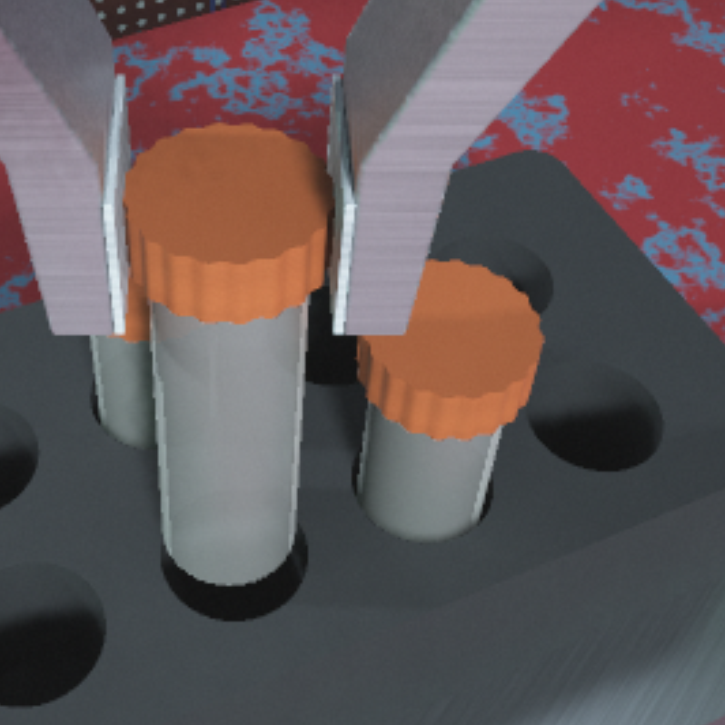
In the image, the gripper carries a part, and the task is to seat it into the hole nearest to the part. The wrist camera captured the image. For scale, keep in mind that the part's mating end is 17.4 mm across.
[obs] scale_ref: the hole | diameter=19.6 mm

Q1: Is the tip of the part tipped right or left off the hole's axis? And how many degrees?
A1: 0 degrees
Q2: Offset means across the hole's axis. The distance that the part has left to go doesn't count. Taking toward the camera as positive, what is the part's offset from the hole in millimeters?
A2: -1.6 mm
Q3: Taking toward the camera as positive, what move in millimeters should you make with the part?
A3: 1.6 mm
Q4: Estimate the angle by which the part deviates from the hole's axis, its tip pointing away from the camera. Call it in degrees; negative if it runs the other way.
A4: -3
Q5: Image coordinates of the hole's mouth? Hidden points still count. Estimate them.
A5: (234, 552)
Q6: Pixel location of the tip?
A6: (228, 531)
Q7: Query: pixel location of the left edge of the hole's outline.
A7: (160, 552)
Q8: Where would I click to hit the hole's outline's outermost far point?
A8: (234, 489)
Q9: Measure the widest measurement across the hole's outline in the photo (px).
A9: 148 px
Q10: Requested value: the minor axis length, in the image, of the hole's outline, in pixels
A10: 132 px
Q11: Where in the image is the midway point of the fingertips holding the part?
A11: (228, 265)
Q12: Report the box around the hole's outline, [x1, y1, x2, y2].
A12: [160, 489, 308, 621]
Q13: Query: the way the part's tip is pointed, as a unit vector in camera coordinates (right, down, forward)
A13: [0.00, 0.74, 0.67]
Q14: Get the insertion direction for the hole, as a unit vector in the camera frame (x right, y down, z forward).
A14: [0.00, 0.70, 0.71]
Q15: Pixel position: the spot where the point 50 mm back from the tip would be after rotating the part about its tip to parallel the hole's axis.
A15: (228, 277)
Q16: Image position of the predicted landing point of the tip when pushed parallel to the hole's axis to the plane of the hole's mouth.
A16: (228, 541)
